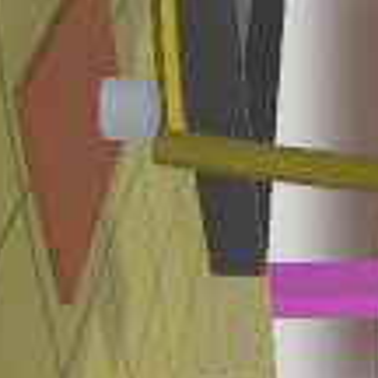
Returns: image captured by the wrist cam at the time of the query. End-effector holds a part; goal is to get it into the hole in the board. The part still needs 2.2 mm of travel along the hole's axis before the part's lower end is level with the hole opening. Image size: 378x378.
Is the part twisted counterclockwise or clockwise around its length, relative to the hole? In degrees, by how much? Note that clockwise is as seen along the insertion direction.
Unclear from this view: probably between 22 deg clockwise and 22 deg counterclockwise. I'd look again from closer, or from another side.

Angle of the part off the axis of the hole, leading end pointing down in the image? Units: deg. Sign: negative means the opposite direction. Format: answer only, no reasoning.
-7
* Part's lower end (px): [154, 145]
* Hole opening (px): [153, 109]
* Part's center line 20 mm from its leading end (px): [284, 164]
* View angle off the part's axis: 81 deg
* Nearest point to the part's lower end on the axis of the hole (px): [166, 109]
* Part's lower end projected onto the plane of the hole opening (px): [140, 145]
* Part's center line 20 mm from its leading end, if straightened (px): [285, 148]
